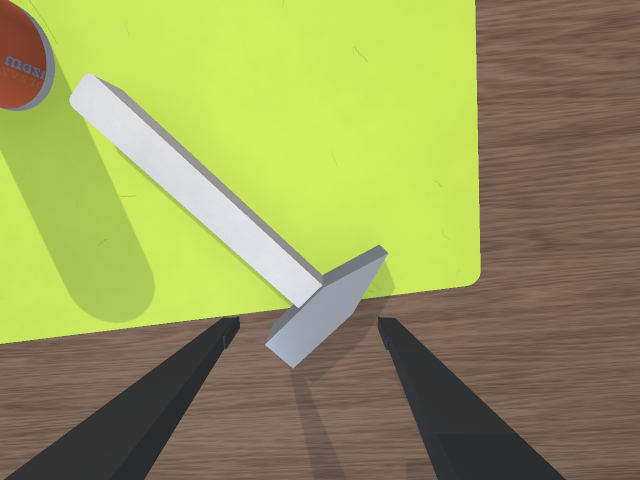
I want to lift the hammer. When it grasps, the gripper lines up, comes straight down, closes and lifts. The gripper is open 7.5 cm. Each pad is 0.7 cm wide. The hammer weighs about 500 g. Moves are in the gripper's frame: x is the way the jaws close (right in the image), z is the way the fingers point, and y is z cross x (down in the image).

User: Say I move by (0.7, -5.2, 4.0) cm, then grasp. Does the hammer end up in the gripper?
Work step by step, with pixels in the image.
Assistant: Open fingertips: (265, 219) and (377, 218)
Their height above the table: 1.5 cm
Way in: a finger hits the hammer at (256, 224).
Answer: No.

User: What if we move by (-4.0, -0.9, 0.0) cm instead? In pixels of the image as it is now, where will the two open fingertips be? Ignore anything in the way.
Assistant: (166, 306) and (303, 306)

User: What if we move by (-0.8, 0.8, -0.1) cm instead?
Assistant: (226, 335) and (363, 336)

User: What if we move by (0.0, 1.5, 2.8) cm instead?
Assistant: (256, 320) and (367, 320)

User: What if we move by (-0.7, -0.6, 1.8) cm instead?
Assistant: (238, 296) and (359, 296)
